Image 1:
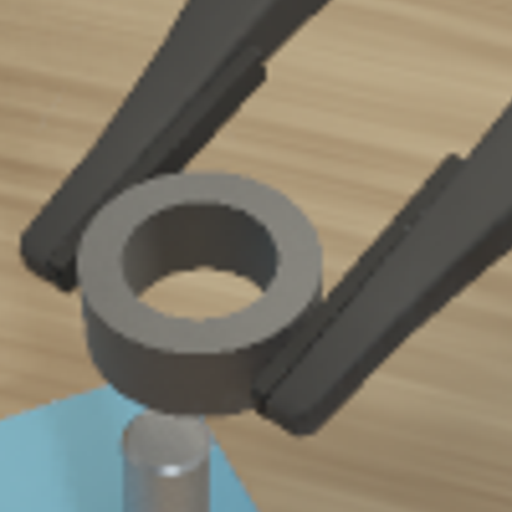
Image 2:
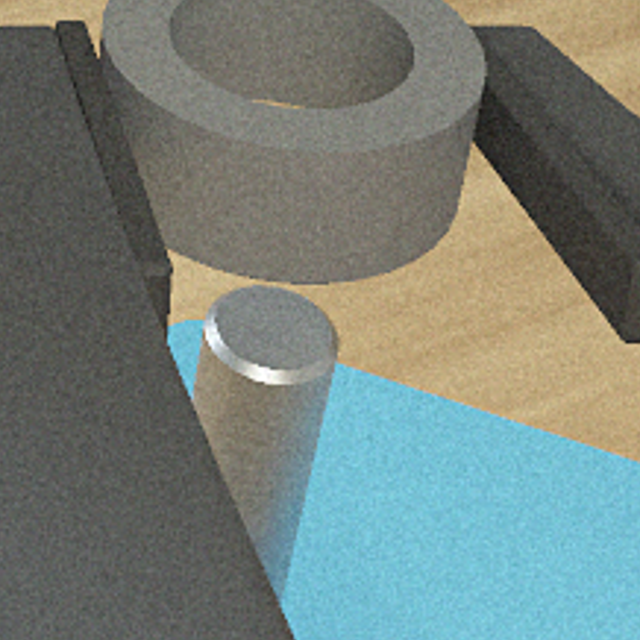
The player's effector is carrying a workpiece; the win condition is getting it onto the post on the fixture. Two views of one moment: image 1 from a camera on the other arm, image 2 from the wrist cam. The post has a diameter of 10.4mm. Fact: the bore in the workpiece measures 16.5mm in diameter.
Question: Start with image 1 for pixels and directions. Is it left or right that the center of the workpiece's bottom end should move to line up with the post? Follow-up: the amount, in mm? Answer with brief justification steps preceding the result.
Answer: Bottom at (203, 326), post at (166, 437)
Gap along the axis ≈ 18.8 mm
Pushed straight on, it lands at (200, 439)
Its miss has a component of 34.0 px right
Scale that way ≈ 8.68 px/mm
Offset = 34.0 / 8.68 = 3.9 mm
Answer: Left, 3.9 mm
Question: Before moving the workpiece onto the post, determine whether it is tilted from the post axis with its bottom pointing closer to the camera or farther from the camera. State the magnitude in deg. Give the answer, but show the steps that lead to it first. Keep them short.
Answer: If it were straight, the workpiece would be seen about 44° from end-on
It's seen about 40° from end-on
Its top leans 44 - 40 = 4° closer to the camera, so its bottom points farther from the camera
Answer: Farther, 4°
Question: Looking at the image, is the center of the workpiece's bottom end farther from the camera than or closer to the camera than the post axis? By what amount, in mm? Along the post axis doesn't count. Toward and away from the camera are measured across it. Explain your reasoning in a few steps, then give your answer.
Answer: Image 1: bottom at (203, 326), post at (166, 437)
Image 2: bottom at (271, 167), post at (272, 327)
Let g be the gap along the axis, d the offset away from image 1's camera, and s the offset to the right in image 1
s ≈ 3.9 mm
In image 1 it looks 12.1 mm out along the axis: 0.65 g + 0.76 d - 0.01 s = 12.1
In image 2 it looks 11.0 mm out along the axis: 0.7 g - 0.37 d - 0.61 s = 11.0
Solving: g = 19.0 mm, d = -0.3 mm
Answer: Closer, 0.3 mm
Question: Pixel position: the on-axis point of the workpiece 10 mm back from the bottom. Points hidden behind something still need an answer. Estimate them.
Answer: (200, 265)
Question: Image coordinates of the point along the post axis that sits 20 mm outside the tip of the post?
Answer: (167, 317)
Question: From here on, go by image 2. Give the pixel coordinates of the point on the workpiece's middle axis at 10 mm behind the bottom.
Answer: (288, 51)
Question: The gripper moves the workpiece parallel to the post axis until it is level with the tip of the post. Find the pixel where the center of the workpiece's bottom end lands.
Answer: (238, 349)
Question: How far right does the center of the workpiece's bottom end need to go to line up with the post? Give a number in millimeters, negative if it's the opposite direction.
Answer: 2.2
